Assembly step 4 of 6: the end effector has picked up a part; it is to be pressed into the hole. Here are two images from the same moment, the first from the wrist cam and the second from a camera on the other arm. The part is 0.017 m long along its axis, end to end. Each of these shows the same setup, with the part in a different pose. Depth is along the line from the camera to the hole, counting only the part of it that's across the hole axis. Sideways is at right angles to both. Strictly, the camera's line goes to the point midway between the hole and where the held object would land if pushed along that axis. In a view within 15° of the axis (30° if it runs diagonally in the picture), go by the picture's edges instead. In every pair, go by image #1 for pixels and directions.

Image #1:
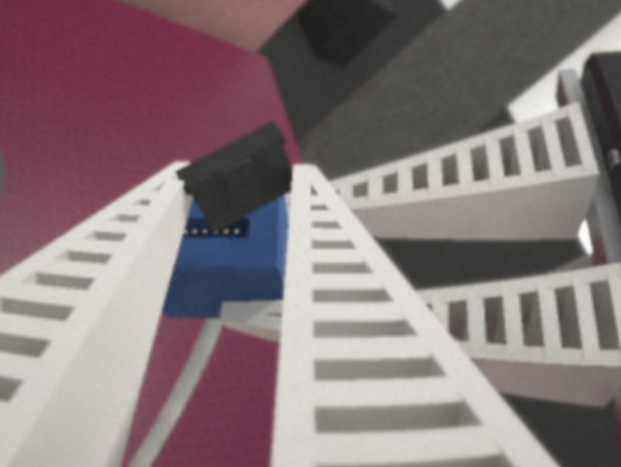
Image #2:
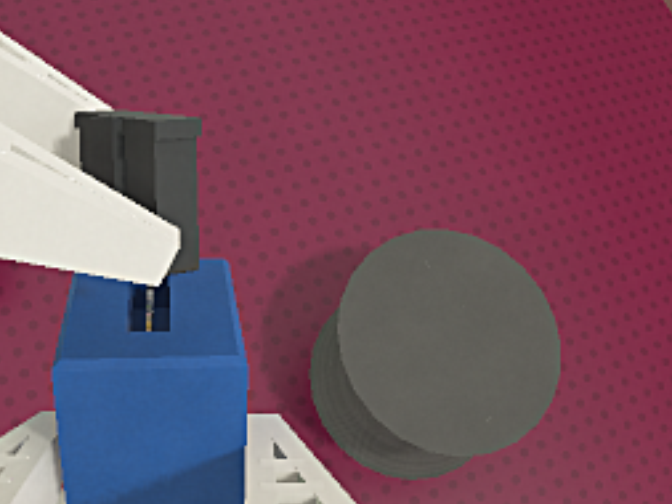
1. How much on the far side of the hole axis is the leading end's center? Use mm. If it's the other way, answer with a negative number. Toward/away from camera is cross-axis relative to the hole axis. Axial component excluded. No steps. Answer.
-5
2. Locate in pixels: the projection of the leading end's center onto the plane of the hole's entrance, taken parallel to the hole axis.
(258, 230)

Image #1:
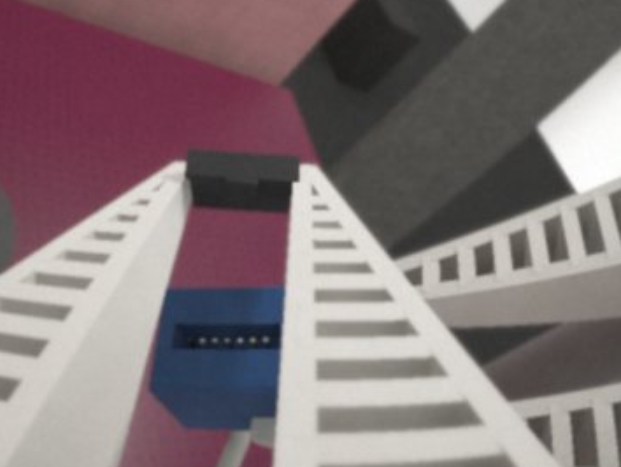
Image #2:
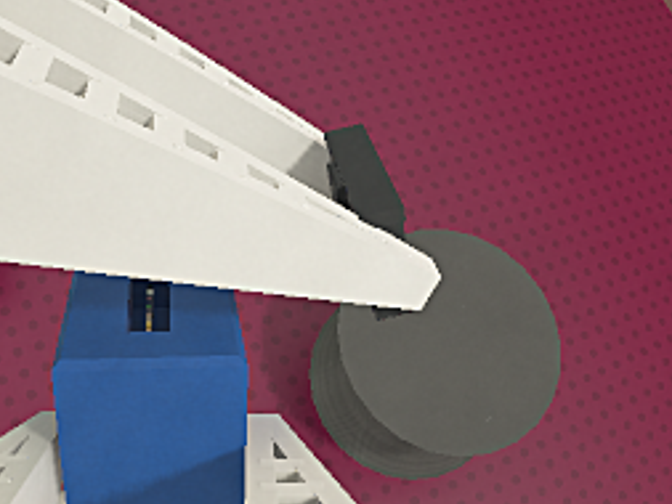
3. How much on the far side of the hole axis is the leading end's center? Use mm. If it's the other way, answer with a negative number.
28
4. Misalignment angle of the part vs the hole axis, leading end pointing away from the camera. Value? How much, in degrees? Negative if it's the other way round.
17.8
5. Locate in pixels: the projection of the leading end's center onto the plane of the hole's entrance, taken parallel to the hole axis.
(244, 210)

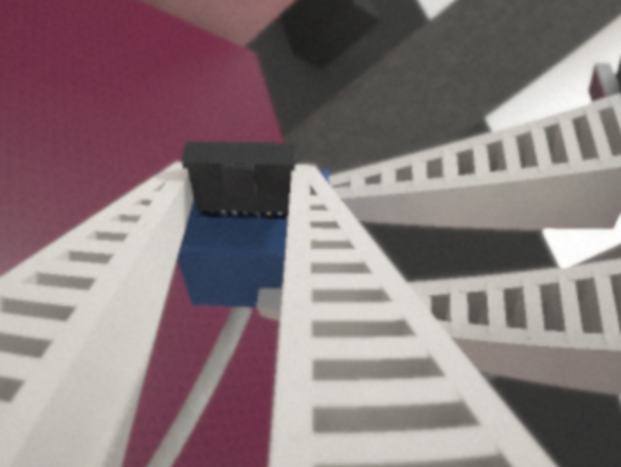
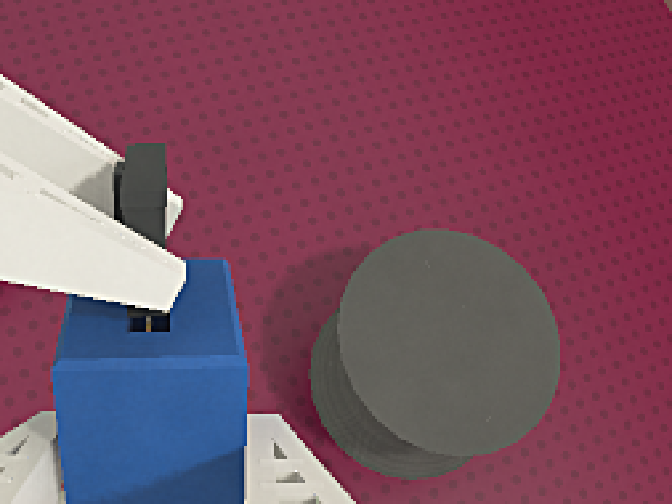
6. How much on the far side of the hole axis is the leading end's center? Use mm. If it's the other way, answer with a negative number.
0
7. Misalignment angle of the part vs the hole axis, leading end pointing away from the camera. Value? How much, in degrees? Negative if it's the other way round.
0.0
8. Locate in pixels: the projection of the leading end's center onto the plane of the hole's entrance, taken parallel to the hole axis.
(245, 207)
